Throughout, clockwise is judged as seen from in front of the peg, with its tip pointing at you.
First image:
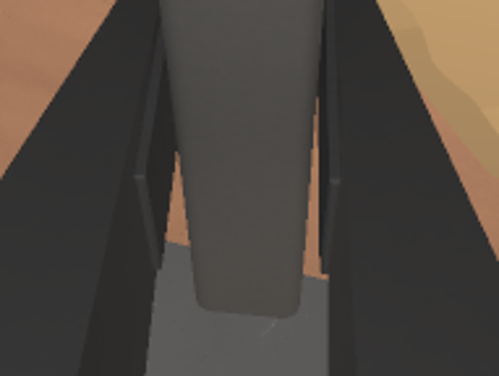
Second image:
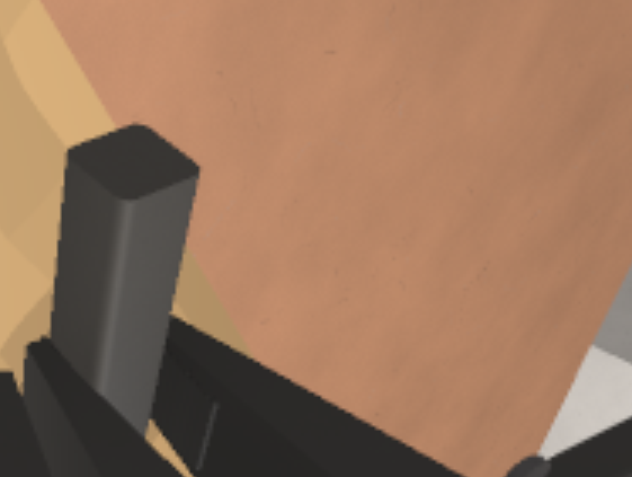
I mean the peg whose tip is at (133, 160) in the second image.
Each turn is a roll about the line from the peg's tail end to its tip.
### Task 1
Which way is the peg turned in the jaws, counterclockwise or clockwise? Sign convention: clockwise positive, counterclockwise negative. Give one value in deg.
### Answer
-5
